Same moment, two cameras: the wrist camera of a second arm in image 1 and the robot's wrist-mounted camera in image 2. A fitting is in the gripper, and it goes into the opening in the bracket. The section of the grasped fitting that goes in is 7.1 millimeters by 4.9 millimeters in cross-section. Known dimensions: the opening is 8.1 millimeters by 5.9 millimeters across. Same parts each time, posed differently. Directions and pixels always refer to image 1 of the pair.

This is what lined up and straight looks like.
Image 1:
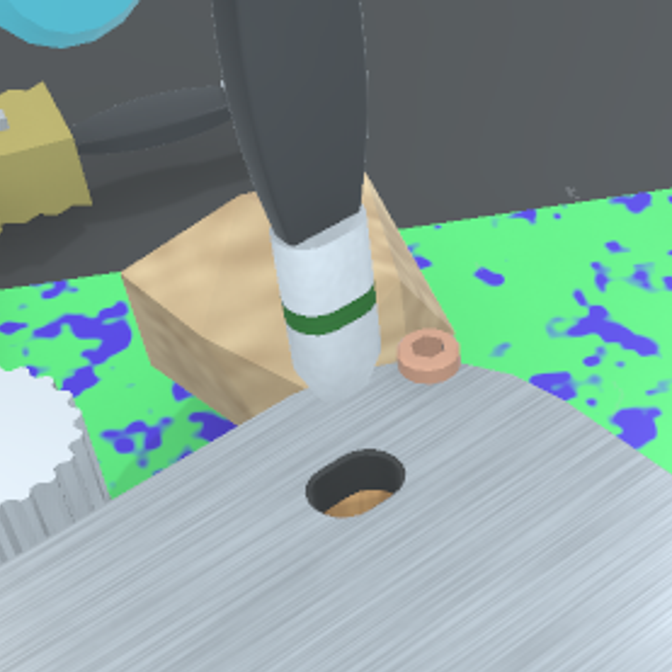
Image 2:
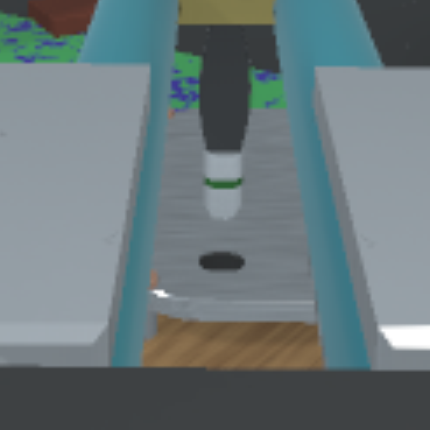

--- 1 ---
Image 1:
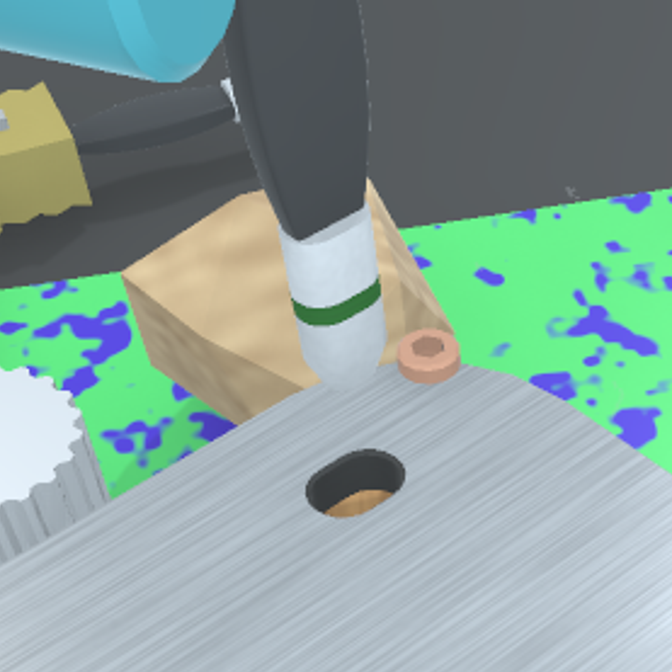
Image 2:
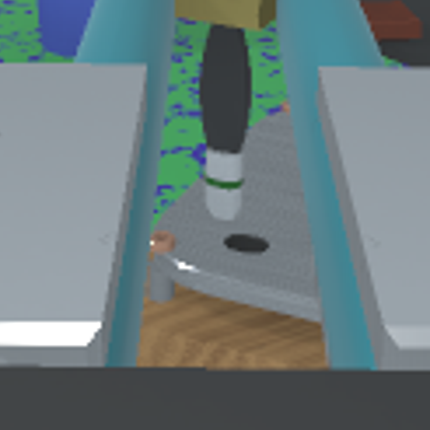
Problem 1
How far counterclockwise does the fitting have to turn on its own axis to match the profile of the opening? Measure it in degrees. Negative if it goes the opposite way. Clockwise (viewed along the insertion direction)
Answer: +1

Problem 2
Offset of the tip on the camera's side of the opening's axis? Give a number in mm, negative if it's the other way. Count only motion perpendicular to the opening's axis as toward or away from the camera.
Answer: -4.8

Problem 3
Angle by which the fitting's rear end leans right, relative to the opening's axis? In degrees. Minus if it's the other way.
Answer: -1

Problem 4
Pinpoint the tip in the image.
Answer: (349, 374)

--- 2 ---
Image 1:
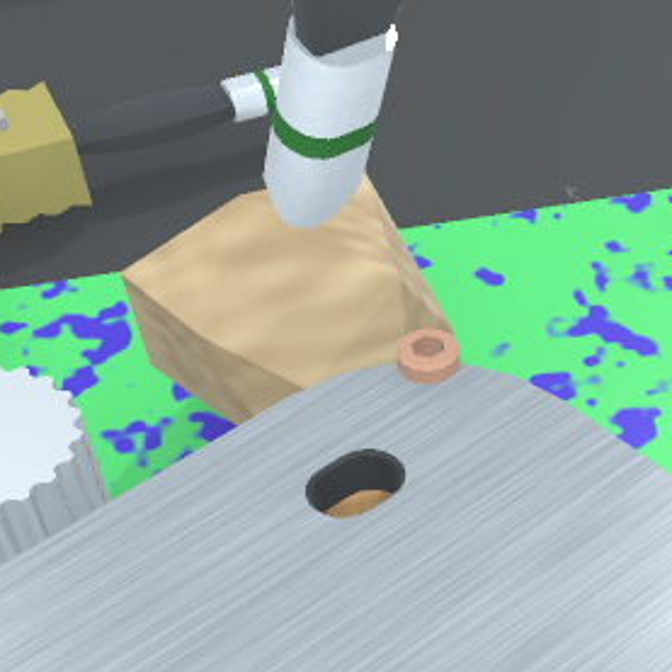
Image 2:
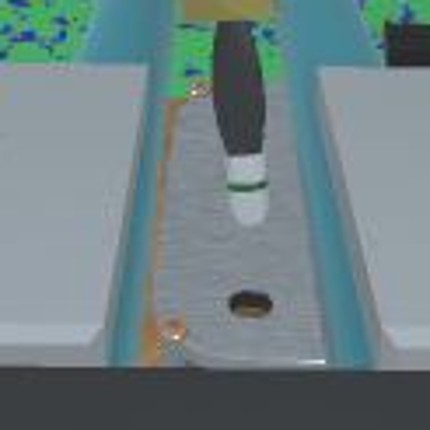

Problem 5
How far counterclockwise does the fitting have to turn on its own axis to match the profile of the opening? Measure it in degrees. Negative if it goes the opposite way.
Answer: -2

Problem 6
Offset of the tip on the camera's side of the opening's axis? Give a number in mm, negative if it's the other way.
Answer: -1.2

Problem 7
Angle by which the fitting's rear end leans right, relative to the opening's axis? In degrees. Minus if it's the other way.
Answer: +16

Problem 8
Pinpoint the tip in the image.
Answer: (306, 207)

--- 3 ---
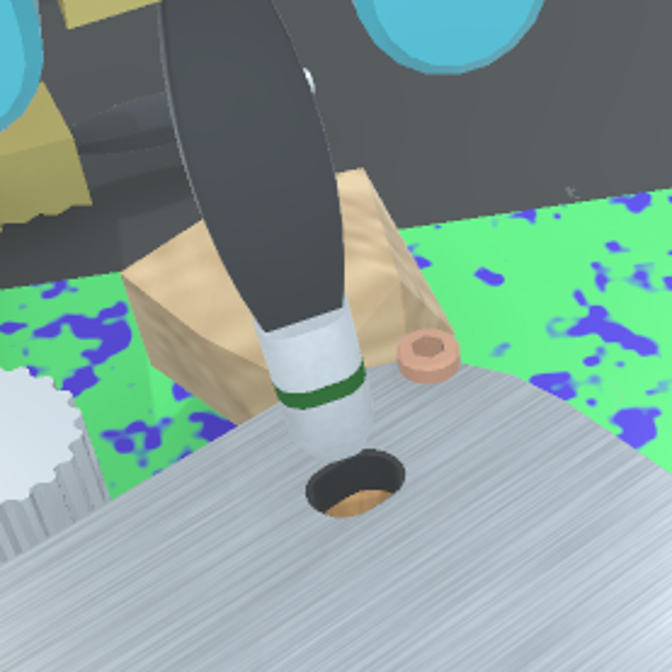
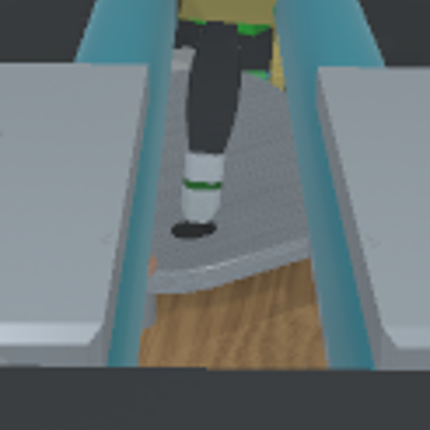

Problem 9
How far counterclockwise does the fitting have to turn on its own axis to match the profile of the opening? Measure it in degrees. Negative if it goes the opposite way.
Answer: +23

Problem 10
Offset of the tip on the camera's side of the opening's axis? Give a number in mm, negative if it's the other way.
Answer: -1.3

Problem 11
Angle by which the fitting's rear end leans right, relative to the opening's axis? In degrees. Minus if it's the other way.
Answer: -5

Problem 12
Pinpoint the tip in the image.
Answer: (339, 446)

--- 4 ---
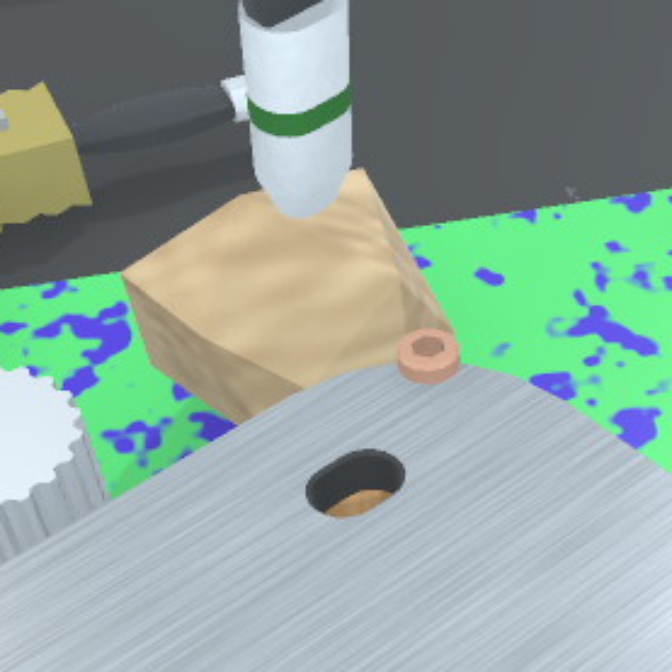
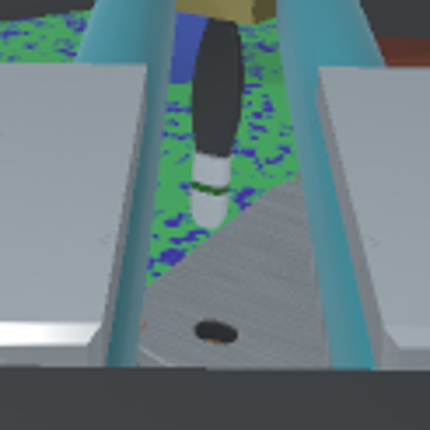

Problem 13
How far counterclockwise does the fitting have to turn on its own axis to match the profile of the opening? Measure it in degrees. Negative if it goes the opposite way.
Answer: -3

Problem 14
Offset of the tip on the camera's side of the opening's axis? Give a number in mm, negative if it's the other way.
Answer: -2.3

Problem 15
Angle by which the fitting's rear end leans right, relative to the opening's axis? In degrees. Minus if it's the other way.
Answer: +4

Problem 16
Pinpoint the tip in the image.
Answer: (306, 199)
